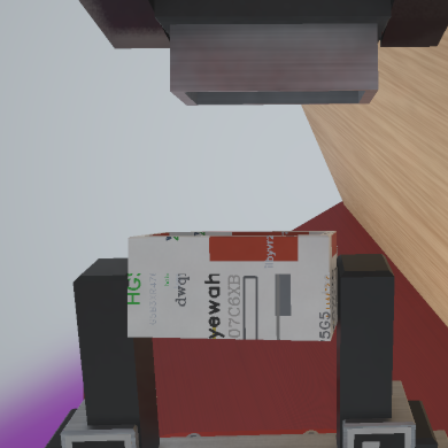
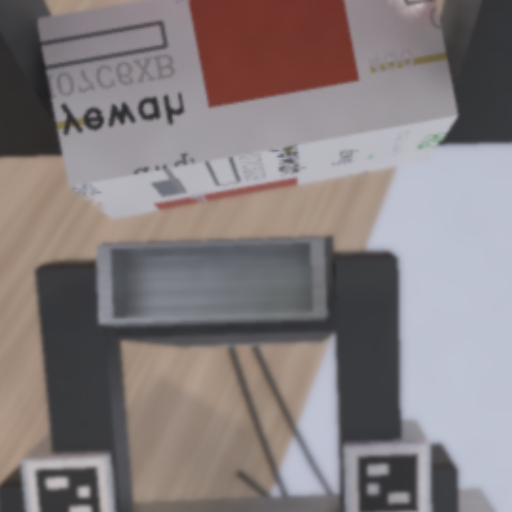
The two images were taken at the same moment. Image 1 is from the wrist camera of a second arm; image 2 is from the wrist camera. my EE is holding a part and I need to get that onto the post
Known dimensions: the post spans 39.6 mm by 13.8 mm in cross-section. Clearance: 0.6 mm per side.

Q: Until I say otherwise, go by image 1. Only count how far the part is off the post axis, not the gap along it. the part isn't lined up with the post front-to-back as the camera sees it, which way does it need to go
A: forward, toward the camera

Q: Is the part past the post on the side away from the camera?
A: Yes

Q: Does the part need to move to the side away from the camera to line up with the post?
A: No

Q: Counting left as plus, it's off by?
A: 8.6 mm
